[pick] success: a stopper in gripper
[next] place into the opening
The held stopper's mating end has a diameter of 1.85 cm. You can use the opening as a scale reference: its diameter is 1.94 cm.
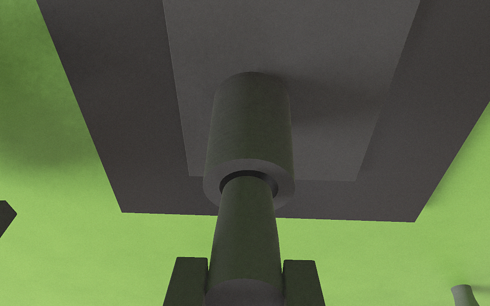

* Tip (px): [247, 194]
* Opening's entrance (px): [248, 188]
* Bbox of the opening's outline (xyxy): [219, 170, 278, 205]
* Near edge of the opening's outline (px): [249, 170]
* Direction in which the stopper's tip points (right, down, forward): [0.02, -0.61, 0.79]
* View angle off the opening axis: 53.3°
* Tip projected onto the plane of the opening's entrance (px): [247, 187]
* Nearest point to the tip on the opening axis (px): [248, 196]
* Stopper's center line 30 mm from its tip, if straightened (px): [243, 285]
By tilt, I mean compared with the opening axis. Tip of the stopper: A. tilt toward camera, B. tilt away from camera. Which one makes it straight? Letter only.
A
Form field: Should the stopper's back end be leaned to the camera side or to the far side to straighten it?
The back end should be leaned 10.7° to the far side.
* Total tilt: 10.7°
